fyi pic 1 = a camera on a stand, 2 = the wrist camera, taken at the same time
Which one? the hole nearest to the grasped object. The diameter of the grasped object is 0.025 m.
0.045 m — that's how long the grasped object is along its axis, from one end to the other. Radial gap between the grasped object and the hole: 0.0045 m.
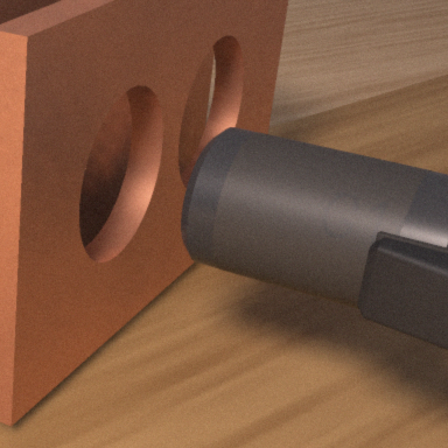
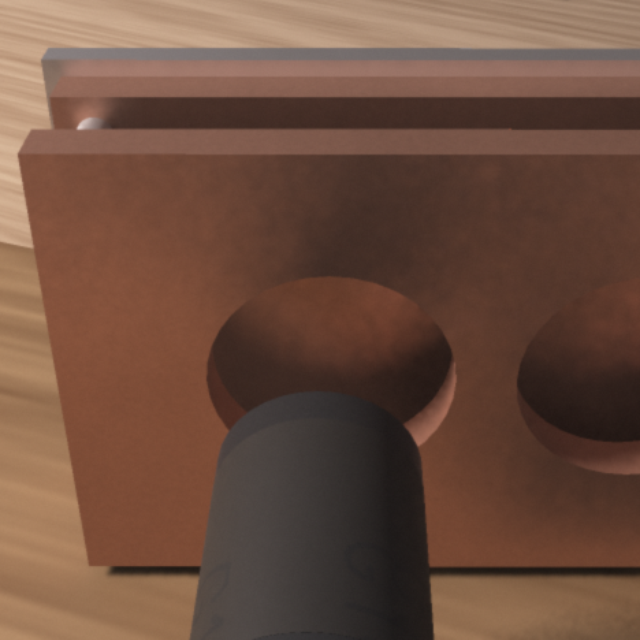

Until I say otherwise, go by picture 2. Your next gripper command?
It's lined up and straight, so push it straight in.
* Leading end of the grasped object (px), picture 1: x=205, y=193
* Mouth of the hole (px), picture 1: x=123, y=175
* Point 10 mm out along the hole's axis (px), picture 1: x=171, y=187
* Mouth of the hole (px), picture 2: x=331, y=380
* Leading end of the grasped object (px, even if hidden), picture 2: x=320, y=460
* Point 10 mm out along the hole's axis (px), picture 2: x=329, y=429
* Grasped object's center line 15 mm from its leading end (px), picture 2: x=316, y=552
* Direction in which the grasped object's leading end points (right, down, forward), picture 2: [0.00, -0.52, 0.85]
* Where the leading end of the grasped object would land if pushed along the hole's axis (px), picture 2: x=324, y=374
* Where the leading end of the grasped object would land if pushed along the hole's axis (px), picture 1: x=121, y=171
